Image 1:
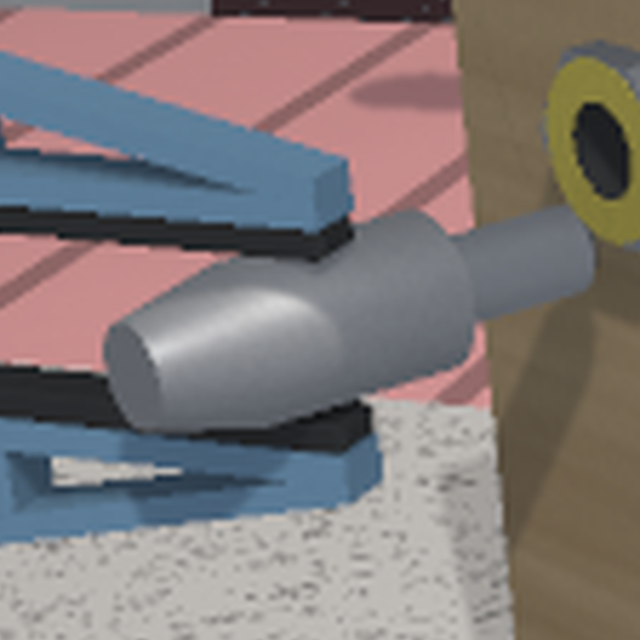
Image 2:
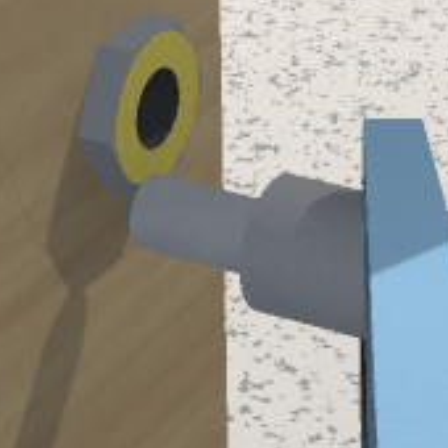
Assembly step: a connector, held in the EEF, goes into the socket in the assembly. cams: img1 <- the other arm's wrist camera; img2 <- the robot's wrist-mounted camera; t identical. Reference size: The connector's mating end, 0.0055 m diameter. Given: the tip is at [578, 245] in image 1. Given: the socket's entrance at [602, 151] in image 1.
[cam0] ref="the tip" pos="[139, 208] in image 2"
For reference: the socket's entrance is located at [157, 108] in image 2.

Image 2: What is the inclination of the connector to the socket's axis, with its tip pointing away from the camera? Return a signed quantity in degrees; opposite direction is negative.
0
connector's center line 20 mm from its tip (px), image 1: [299, 327]
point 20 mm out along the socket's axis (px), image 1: [318, 230]
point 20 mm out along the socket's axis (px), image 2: [409, 165]
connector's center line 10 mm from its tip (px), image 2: [261, 239]
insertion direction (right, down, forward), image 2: [-0.89, -0.20, 0.42]
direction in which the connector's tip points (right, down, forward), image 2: [-0.89, -0.20, 0.42]
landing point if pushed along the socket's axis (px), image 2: [137, 208]
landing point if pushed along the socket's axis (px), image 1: [580, 245]

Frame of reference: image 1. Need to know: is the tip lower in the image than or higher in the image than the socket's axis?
lower
